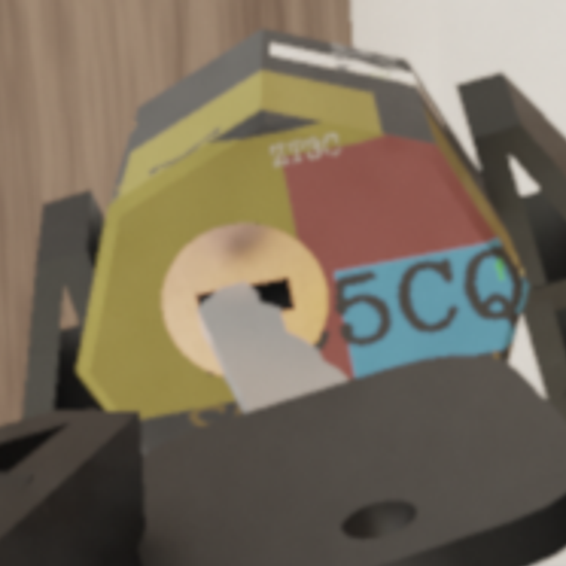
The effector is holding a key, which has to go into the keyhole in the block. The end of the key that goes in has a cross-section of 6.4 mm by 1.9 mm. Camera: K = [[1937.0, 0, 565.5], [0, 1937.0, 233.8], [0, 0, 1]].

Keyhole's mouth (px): (245, 301)
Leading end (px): (235, 296)
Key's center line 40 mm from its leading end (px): (366, 512)
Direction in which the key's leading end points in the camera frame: [-0.33, -0.26, 0.91]
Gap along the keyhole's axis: 6.2 mm
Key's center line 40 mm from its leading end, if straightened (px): (222, 529)
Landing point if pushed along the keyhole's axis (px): (237, 271)
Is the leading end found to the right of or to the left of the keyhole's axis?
Left
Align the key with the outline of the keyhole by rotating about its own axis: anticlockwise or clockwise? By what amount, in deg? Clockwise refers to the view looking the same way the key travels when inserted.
Clockwise, 3 degrees
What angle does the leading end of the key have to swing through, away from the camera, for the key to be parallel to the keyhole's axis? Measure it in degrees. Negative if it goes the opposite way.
-1
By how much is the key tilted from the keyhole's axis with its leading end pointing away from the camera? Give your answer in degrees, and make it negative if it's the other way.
1
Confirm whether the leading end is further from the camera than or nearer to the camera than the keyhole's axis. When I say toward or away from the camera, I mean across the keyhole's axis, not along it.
Nearer
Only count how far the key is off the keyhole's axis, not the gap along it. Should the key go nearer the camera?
No
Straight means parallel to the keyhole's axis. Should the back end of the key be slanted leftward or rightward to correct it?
It should be slanted leftward.
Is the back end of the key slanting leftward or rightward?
It slants rightward.
